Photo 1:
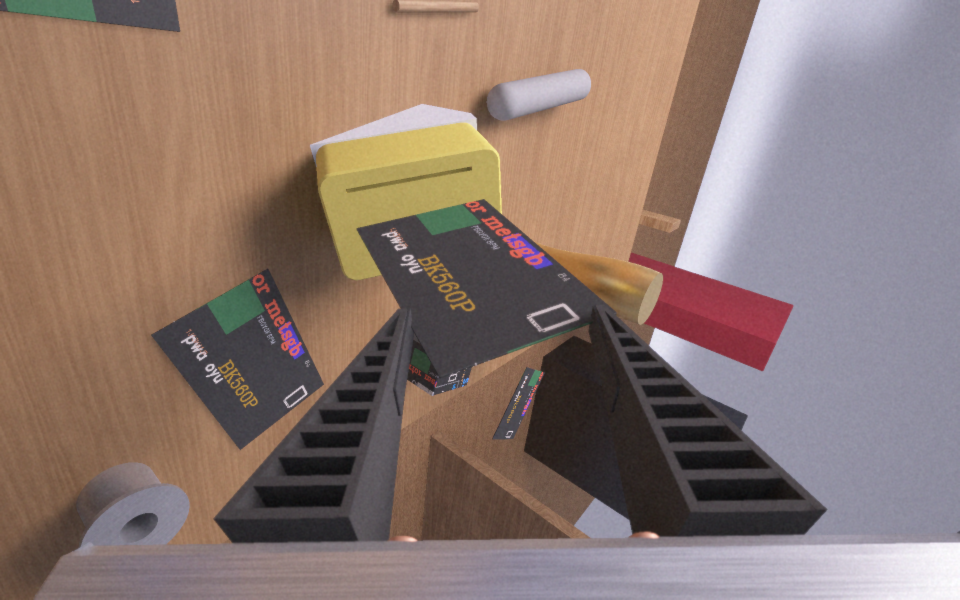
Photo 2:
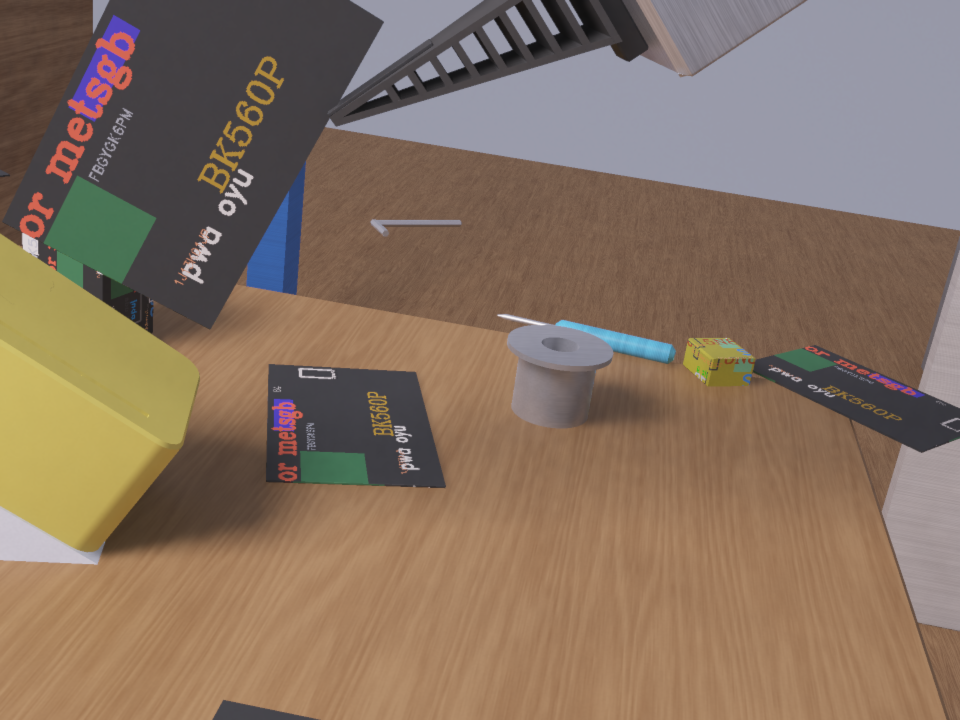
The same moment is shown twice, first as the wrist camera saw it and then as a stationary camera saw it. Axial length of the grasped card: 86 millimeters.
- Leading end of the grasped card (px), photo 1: x=423, y=213
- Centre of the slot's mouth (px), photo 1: x=410, y=179
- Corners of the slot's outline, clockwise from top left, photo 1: x=347, y=188, x=470, y=166, x=470, y=170, x=348, y=193
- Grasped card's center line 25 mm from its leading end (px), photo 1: x=447, y=241
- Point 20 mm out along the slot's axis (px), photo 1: x=420, y=198
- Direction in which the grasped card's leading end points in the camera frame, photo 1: [-0.44, -0.53, 0.73]
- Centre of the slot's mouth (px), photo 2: x=51, y=354
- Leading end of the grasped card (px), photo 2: x=108, y=277
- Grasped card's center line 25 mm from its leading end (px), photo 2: x=154, y=189
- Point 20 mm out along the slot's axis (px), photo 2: x=98, y=292
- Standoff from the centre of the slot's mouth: 23 mm
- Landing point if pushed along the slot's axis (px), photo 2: x=56, y=345
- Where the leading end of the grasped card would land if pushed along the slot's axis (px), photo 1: x=412, y=191
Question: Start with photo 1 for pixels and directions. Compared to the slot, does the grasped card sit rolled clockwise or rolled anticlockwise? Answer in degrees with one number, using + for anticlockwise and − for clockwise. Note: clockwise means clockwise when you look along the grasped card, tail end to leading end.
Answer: -3
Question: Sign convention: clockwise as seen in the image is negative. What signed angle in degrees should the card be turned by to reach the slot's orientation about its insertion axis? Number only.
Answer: 3
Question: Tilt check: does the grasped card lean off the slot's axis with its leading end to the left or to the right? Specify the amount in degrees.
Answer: Left, 8°
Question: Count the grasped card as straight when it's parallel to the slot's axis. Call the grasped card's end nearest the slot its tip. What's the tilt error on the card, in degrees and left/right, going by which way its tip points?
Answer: 8° left
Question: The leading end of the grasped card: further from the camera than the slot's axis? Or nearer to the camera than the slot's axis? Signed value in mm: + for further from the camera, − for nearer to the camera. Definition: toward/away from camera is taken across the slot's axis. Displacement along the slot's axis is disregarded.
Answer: 5
